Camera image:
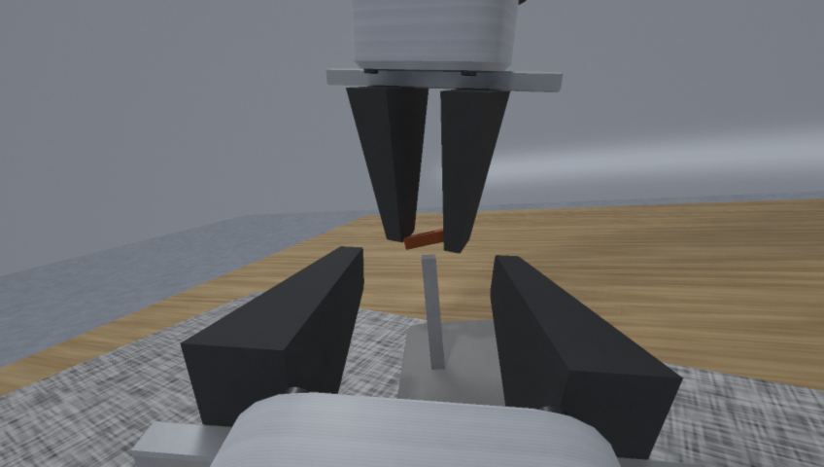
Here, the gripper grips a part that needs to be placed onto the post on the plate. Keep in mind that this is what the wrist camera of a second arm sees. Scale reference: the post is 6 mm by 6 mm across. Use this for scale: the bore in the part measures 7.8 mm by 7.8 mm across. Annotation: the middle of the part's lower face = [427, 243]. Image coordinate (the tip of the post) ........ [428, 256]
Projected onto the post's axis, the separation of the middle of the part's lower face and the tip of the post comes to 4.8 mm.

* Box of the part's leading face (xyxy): [405, 237, 448, 250]
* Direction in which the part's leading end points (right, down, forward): [0.22, 0.97, 0.05]
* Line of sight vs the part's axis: 85°
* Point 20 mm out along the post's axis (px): [424, 210]
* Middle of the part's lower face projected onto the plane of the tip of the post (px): [428, 254]

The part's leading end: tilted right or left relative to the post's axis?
Right

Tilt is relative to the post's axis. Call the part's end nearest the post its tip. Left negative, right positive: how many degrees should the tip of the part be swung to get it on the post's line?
-8°

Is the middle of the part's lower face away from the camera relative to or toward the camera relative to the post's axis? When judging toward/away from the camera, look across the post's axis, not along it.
Away

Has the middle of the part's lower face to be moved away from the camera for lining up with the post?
No

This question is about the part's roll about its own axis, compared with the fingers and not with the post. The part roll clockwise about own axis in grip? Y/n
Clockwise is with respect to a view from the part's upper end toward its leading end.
No

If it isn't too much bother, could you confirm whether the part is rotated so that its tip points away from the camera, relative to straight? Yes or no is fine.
No

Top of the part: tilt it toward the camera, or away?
Toward

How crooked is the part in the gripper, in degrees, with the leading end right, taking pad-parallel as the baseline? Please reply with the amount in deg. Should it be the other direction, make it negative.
20

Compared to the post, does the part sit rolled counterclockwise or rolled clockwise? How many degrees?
0°

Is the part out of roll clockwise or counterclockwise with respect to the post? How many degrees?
0°
